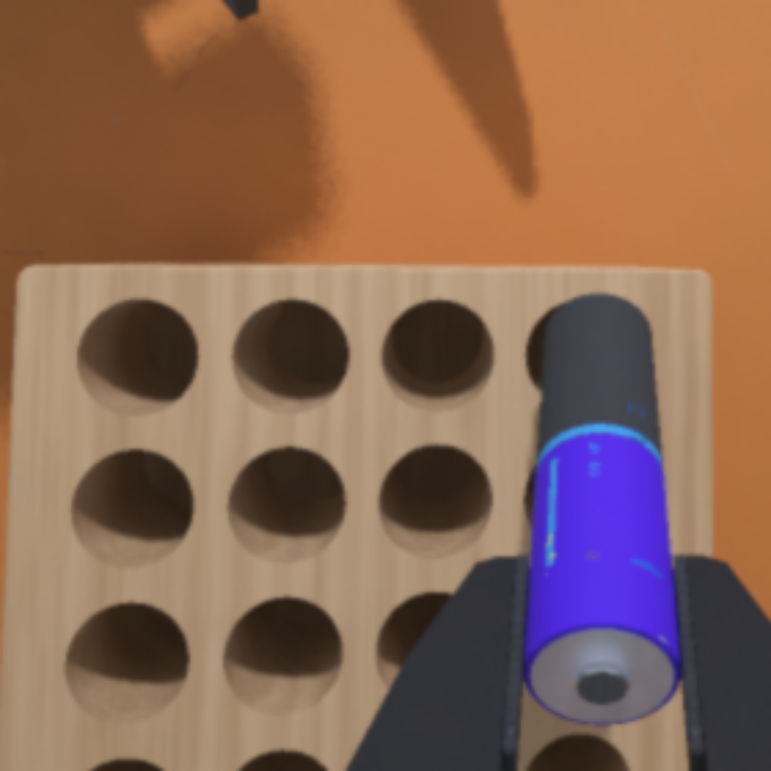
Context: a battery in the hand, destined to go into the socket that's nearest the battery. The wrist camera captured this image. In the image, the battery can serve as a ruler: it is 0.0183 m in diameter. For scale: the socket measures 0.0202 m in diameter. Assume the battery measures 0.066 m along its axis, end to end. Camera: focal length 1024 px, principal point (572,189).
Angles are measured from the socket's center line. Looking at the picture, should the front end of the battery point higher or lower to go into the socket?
lower
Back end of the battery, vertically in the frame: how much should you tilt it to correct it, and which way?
32°, up
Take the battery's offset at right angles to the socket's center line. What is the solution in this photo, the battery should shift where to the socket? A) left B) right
A
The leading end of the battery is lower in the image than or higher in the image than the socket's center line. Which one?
higher
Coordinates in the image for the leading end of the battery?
(598,336)
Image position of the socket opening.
(580,355)
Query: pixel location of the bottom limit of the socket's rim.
(580,410)
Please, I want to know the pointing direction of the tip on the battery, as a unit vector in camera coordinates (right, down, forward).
[0.02, -0.48, 0.88]
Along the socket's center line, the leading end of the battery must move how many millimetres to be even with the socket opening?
Can't tell exactly when looking along the axis: roughly 1 to 21 mm. A side view would settle it.
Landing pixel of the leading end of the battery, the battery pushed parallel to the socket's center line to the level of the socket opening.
(586,330)
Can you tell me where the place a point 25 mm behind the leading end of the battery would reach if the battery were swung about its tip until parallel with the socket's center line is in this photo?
(625,349)
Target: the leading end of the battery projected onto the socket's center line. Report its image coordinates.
(591,362)
